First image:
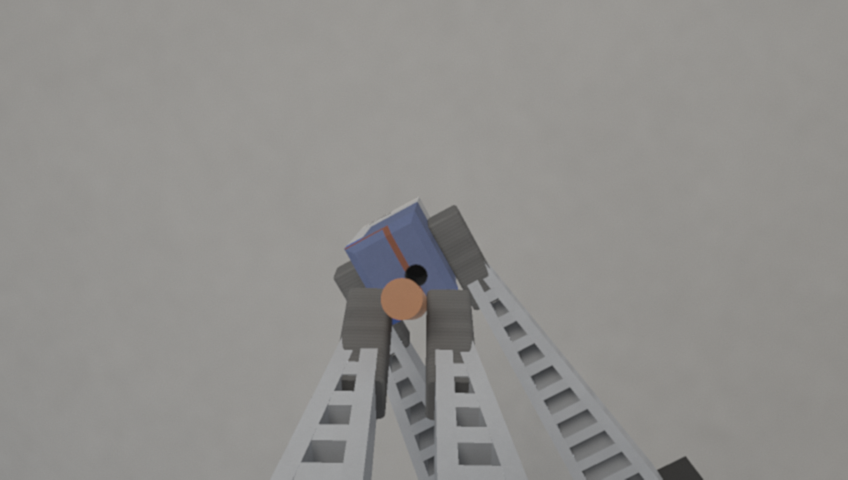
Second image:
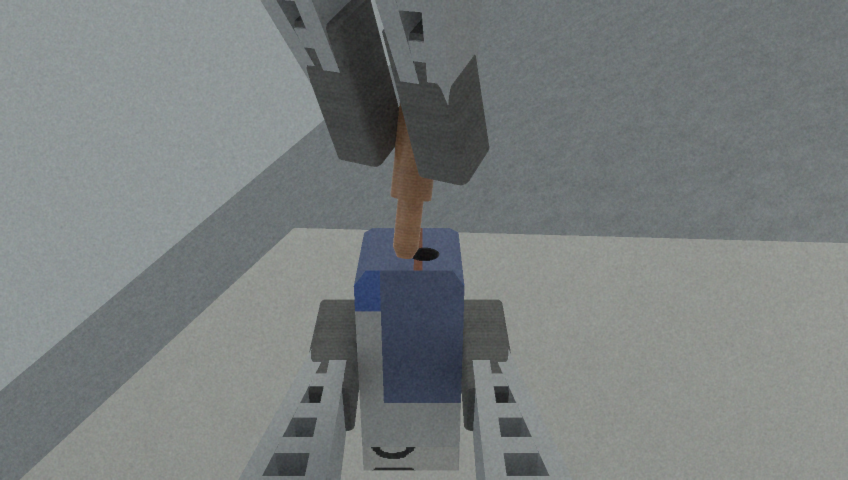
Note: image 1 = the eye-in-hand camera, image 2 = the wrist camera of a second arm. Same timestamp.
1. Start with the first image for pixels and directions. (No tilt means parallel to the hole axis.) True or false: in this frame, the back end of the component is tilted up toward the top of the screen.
True
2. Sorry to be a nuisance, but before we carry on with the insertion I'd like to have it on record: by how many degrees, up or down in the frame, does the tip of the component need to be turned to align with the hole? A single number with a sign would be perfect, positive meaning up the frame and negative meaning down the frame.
+15°
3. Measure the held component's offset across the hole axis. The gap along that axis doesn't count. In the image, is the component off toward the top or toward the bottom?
Bottom
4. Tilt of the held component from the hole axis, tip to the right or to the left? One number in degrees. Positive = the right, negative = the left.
1
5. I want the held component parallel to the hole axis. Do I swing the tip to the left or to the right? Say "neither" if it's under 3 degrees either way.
neither
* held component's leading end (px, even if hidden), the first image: [414, 304]
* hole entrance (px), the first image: [416, 275]
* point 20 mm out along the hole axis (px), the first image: [413, 293]
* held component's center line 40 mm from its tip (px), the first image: [403, 299]
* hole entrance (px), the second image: [424, 254]
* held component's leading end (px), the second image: [404, 256]
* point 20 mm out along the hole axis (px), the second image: [424, 154]
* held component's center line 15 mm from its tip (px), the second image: [413, 175]
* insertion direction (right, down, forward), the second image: [0.00, 0.90, 0.43]
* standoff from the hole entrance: 2 mm
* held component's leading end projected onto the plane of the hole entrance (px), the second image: [404, 268]
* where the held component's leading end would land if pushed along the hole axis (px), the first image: [414, 302]
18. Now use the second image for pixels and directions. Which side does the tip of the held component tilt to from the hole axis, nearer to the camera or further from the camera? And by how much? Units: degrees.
nearer, 14 degrees
